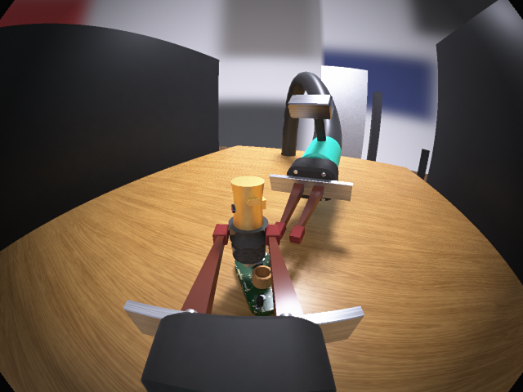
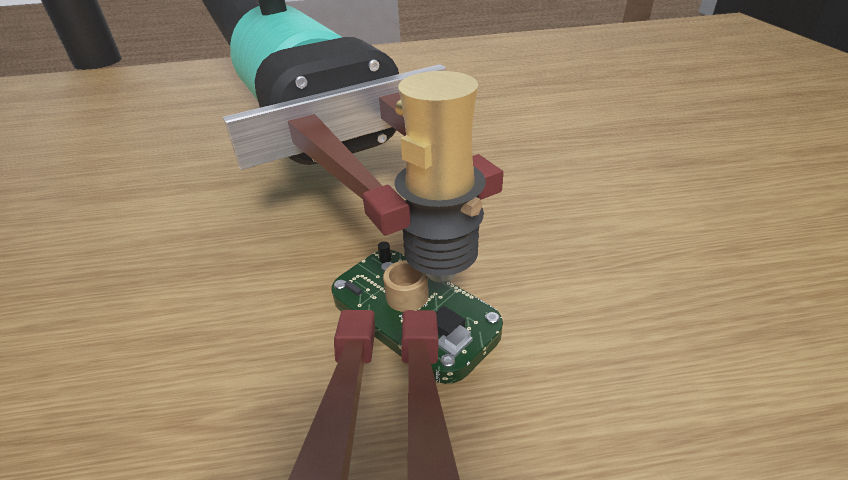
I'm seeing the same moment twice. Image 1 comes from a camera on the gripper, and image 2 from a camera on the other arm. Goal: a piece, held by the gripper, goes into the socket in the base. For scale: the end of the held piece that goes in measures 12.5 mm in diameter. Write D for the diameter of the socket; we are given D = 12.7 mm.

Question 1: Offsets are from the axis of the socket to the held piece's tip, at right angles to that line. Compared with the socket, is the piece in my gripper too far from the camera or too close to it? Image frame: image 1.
It's too far from the camera.
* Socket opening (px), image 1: (262, 272)
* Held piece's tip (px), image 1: (249, 262)
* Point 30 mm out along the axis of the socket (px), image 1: (263, 243)
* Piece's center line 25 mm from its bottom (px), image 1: (248, 239)
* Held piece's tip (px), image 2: (441, 272)
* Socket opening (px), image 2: (405, 274)
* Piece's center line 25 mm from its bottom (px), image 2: (440, 218)
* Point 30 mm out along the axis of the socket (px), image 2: (399, 210)
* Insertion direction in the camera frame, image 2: [0.04, 0.78, 0.63]
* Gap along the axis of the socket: 2.3 mm
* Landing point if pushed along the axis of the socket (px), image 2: (441, 277)
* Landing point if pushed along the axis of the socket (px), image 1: (249, 264)
